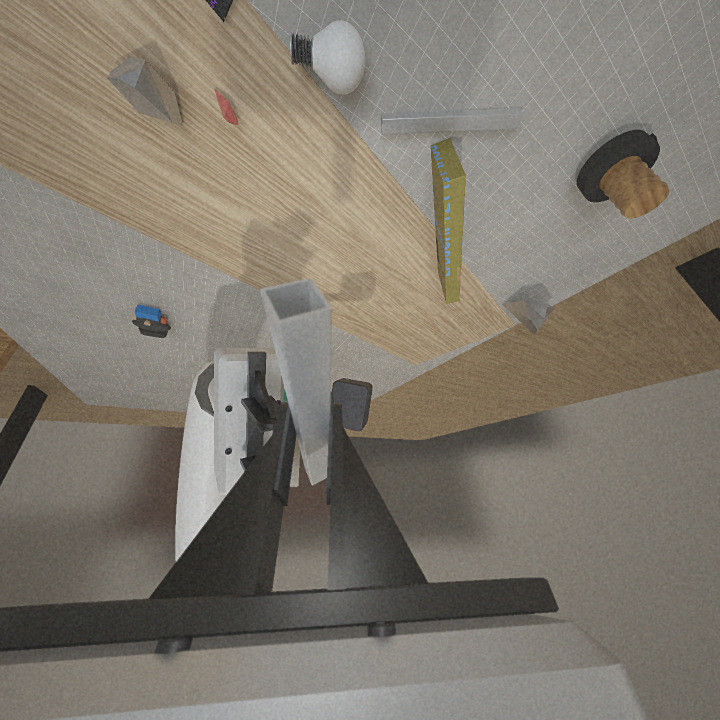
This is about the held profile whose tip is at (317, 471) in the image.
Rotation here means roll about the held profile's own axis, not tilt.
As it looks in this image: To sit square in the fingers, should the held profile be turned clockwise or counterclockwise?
clockwise

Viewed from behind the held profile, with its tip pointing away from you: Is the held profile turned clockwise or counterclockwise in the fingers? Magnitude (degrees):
counterclockwise, 27°

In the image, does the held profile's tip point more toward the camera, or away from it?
away
